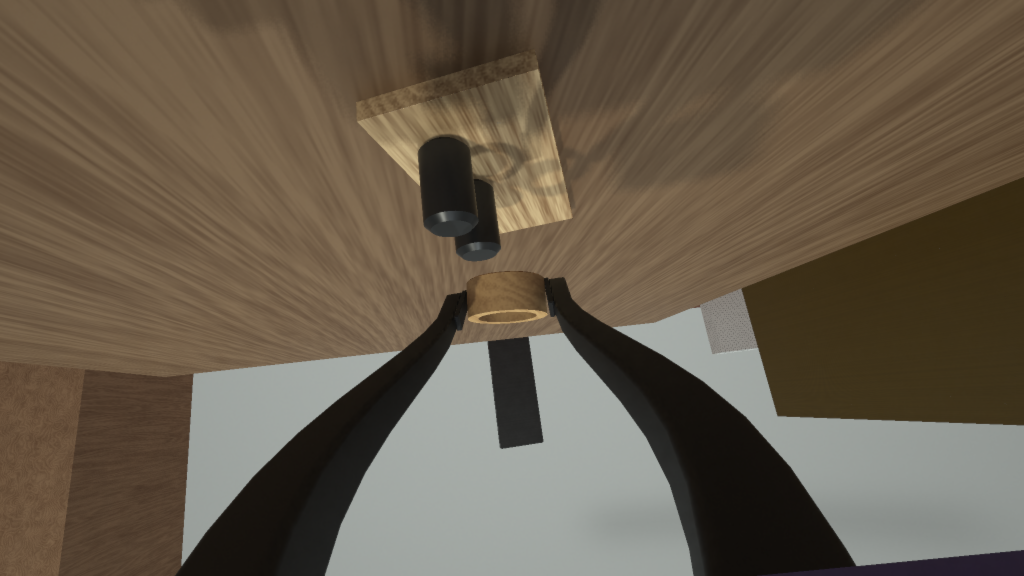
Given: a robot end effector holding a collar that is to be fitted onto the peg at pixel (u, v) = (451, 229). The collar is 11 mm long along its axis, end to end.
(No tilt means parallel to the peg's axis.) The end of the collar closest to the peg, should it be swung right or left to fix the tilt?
It should be swung left.
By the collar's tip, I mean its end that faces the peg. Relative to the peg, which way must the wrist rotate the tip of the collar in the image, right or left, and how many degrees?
Left, 4 degrees
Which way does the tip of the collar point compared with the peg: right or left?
Right
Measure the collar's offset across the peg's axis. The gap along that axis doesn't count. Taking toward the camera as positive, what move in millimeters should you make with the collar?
2.5 mm
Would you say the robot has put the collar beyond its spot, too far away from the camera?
Yes
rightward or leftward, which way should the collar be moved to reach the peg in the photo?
leftward
